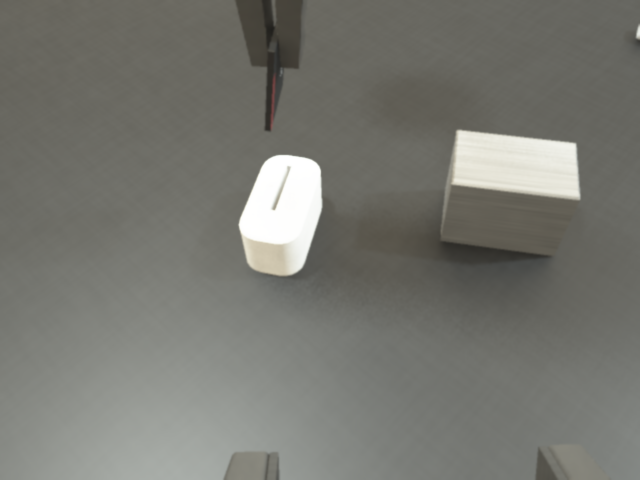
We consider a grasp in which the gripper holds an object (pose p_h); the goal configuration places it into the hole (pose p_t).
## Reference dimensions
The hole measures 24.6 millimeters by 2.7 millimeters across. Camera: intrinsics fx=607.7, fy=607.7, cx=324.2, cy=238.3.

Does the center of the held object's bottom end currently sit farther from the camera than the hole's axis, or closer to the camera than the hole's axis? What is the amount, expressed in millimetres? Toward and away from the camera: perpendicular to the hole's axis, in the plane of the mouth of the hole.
0.4 mm farther
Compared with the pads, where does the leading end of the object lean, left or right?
Left
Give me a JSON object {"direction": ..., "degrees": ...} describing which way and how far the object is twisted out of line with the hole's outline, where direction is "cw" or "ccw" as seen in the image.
{"direction": "ccw", "degrees": 6}
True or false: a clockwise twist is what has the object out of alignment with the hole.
False
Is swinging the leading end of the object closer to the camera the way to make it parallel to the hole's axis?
Yes
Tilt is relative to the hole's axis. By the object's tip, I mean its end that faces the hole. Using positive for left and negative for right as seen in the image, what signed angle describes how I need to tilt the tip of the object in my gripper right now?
-7°
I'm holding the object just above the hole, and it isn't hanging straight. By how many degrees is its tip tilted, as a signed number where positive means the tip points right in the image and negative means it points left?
-7°
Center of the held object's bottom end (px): (274, 107)
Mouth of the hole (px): (281, 187)
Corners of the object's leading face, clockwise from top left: (277, 83), (282, 84), (270, 132), (264, 131)
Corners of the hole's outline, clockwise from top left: (286, 164), (292, 165), (275, 211), (268, 210)
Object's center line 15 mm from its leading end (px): (275, 71)
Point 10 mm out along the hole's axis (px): (278, 169)
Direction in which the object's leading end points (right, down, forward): [-0.11, 0.58, 0.81]
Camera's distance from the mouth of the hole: 24.0 cm
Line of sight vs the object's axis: 48°
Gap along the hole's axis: 39.8 mm
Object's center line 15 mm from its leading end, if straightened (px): (269, 70)
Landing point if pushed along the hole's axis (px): (283, 186)
